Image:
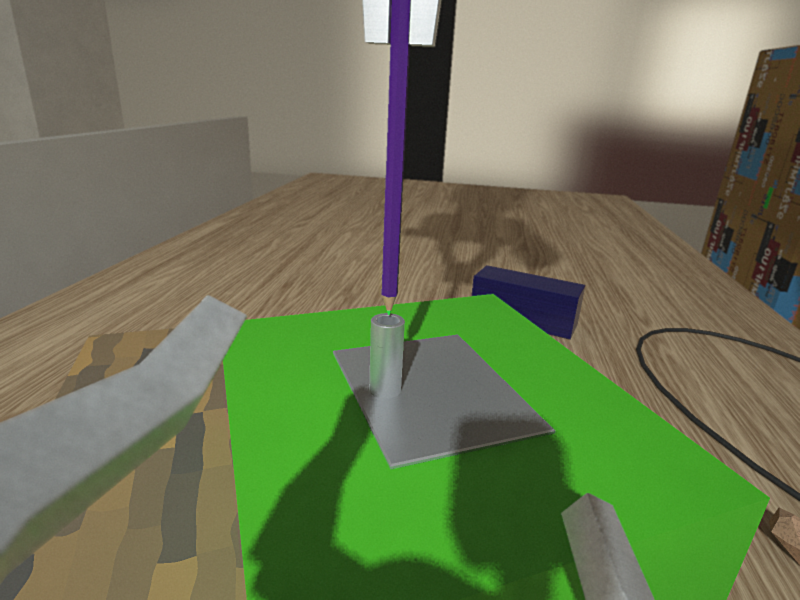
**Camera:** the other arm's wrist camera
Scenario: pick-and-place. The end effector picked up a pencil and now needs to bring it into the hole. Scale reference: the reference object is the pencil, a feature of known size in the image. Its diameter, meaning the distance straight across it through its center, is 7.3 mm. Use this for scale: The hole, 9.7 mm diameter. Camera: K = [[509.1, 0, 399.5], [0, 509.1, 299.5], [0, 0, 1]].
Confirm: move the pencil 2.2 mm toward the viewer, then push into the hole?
Yes. It's already straight, so go ahead.

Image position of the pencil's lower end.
[388, 314]

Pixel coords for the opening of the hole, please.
[387, 319]

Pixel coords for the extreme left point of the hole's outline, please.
[376, 319]

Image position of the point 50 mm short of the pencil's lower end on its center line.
[393, 199]

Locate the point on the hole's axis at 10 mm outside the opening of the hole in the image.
[388, 298]

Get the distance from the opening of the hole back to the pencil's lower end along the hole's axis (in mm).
1.4 mm

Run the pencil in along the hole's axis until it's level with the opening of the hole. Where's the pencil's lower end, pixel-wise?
[388, 317]

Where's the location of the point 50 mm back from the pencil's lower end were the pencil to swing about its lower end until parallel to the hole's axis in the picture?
[393, 199]
